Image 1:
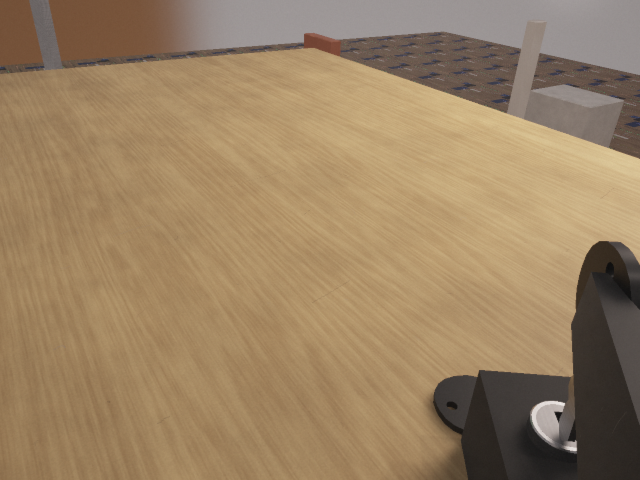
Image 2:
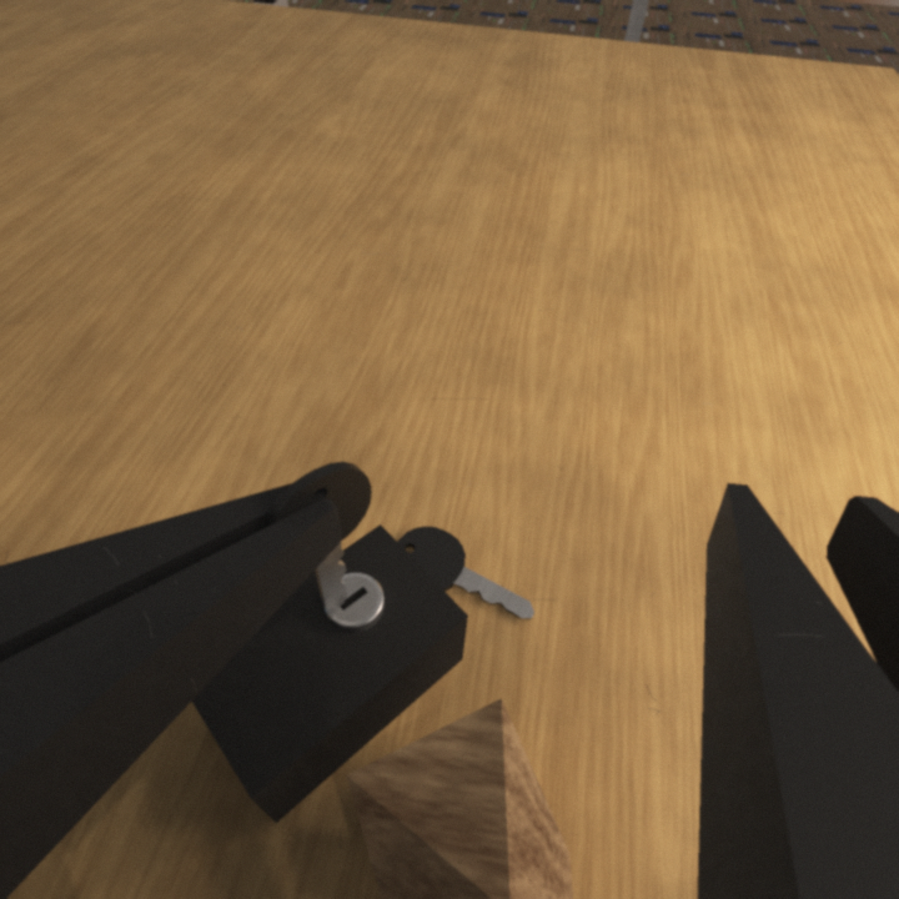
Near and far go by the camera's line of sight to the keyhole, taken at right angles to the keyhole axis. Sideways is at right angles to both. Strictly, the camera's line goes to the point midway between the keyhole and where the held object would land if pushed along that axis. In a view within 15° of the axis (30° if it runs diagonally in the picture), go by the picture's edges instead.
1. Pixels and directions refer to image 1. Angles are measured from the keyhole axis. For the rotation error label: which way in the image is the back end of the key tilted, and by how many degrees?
Left, 2.9°
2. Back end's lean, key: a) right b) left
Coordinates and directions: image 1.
b
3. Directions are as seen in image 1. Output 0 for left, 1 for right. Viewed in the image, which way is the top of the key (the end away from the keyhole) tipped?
0
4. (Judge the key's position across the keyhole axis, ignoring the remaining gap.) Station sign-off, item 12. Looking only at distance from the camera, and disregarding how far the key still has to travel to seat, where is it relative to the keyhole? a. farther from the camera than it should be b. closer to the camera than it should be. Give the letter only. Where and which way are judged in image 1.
b
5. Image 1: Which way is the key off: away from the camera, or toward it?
toward
